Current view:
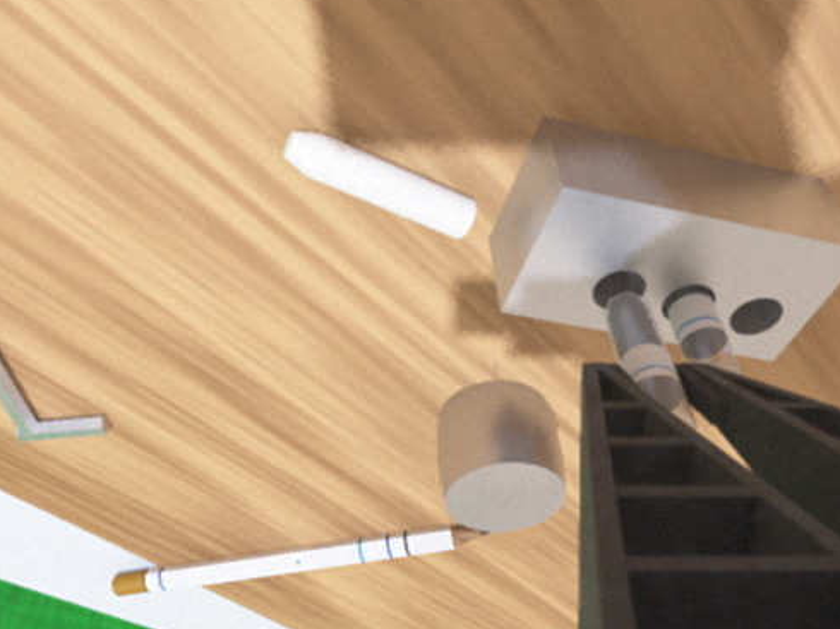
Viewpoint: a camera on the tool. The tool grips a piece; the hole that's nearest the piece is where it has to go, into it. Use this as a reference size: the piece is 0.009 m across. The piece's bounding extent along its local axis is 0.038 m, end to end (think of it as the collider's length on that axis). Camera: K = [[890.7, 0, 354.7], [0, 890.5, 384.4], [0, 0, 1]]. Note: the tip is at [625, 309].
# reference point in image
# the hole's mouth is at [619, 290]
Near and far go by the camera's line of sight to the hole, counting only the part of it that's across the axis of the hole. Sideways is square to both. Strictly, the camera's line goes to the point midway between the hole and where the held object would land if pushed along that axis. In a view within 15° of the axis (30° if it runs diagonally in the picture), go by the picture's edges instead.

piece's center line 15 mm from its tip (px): [640, 352]
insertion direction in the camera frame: [-0.01, -0.74, 0.67]
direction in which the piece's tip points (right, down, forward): [0.06, -0.59, 0.80]
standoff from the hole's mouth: 5.7 mm
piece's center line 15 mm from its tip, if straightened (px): [642, 364]
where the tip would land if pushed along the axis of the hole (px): [619, 290]

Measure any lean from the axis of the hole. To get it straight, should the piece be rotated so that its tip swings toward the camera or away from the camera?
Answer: Toward the camera

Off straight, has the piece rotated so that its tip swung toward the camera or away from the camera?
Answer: Away from the camera
